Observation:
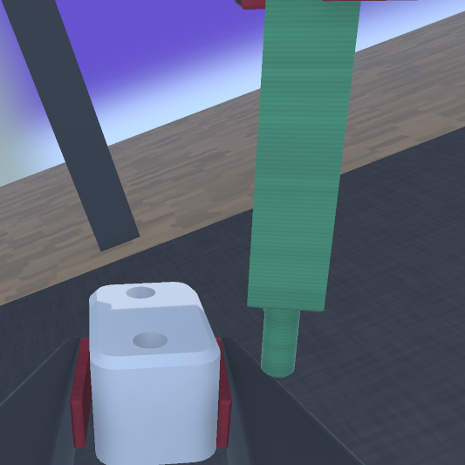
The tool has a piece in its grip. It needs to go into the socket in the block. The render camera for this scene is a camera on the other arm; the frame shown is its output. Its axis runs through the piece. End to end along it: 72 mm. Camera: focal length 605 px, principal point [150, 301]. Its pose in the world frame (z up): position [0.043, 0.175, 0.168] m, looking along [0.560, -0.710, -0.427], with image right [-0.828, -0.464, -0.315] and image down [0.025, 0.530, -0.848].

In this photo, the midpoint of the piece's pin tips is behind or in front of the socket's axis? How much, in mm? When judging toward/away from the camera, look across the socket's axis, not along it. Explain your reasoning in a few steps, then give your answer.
Tip at [276, 339], socket at [145, 314]
Gap along the axis ≈ 1.4 mm
Pushed straight in, it lands at [276, 346]
Its miss has a component of 27.0 px toward the viewer
Scale that way ≈ 2.34 px/mm
Offset = 27.0 / 2.34 = 11.5 mm
Final answer: 11.5 mm in front

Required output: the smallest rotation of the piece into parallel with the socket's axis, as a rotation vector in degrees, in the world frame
[0, 0, 0]

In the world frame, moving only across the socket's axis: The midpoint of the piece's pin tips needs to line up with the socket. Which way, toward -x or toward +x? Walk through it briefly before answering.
Move to the right ≈ -25.5 mm, along [-0.88, -0.38, -0.30]
Move away from the viewer ≈ 11.5 mm, along [0.42, -0.91, -0.07]
x: -25.5 × -0.88 + 11.5 × 0.42 = 27.3 mm
Final answer: +x

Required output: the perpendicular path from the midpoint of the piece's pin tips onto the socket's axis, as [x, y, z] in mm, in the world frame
[27.1, -0.8, 6.9]

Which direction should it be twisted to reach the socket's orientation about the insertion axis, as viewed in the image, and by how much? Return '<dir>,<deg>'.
counterclockwise,16

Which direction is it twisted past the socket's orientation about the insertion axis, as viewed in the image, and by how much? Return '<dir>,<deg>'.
clockwise,16

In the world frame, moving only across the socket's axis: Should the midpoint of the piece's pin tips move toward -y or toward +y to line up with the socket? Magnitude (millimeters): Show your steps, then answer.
Move to the right ≈ -25.5 mm, along [-0.88, -0.38, -0.30]
Move away from the viewer ≈ 11.5 mm, along [0.42, -0.91, -0.07]
y: -25.5 × -0.38 + 11.5 × -0.91 = -0.8 mm
Final answer: 0.8 mm -y

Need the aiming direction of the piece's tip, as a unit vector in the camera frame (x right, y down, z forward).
[0.01, 0.91, 0.42]

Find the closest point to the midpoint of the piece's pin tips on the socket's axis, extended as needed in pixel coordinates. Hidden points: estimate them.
[144, 308]

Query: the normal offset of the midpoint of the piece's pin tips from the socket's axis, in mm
28.0
